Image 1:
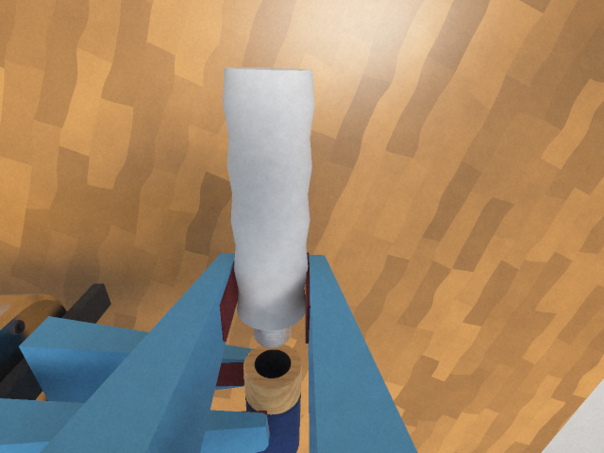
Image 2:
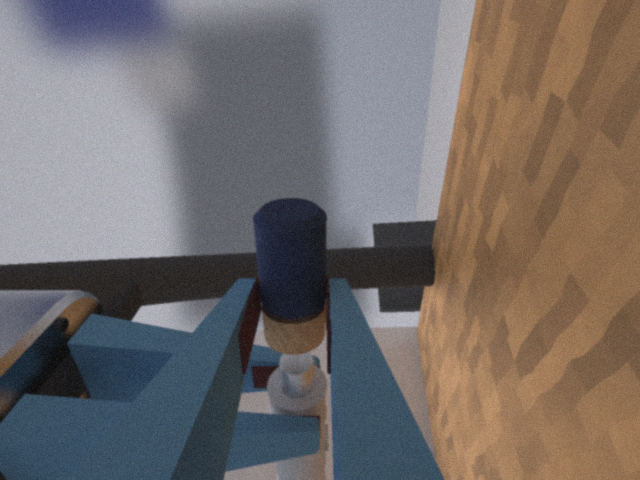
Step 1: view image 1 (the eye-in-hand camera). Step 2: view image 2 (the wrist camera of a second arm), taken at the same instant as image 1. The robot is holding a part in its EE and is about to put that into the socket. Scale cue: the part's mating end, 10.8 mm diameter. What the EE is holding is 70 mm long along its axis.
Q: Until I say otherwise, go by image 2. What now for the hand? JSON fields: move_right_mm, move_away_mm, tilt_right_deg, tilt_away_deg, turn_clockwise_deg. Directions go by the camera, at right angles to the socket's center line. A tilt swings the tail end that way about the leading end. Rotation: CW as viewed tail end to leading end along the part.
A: {"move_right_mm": 0.0, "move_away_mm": 0.0, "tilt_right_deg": 0, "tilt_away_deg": 0, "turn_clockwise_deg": 0}

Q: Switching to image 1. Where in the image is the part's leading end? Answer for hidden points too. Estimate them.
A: [272, 334]

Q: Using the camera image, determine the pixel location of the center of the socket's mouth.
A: [272, 363]

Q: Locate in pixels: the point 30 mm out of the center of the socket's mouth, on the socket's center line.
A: [271, 281]

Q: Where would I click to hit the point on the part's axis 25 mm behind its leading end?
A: [271, 260]

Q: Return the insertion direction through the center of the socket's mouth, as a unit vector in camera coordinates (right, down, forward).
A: [-0.02, 0.90, 0.43]

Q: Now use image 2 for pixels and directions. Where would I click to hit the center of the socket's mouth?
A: [295, 332]

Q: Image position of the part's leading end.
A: [296, 361]

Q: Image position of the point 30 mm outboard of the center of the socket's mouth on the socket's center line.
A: [298, 401]

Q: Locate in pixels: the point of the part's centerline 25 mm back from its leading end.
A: [298, 414]

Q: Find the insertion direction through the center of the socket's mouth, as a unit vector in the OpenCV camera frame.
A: [0.00, -0.88, -0.48]

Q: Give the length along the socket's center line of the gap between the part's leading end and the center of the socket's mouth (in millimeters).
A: 11

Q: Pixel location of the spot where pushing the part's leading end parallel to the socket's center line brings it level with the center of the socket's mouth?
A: [295, 332]

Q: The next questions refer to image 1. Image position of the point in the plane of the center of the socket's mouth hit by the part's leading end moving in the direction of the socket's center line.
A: [272, 363]
